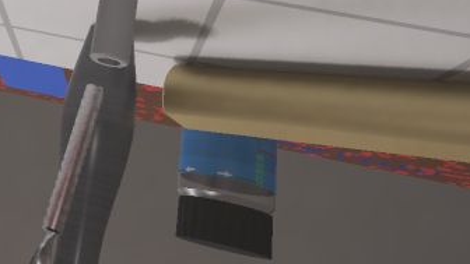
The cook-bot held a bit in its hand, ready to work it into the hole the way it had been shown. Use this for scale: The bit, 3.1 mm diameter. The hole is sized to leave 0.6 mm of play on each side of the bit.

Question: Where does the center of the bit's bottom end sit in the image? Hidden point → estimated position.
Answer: (96, 87)
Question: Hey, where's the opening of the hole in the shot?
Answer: (109, 61)
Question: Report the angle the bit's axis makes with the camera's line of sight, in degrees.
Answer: 71.4
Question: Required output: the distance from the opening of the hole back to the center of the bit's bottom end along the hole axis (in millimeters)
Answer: 7.2
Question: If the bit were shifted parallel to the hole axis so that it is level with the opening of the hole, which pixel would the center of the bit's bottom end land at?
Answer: (102, 44)
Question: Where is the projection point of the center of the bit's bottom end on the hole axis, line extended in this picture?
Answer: (102, 101)
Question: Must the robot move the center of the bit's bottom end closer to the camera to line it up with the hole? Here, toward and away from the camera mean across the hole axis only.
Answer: No
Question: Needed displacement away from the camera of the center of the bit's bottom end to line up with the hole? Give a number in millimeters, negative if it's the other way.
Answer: 10.0
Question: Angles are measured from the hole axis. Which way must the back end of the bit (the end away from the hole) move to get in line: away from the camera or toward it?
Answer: Away from the camera
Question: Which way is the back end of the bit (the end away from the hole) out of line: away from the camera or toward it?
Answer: Toward it
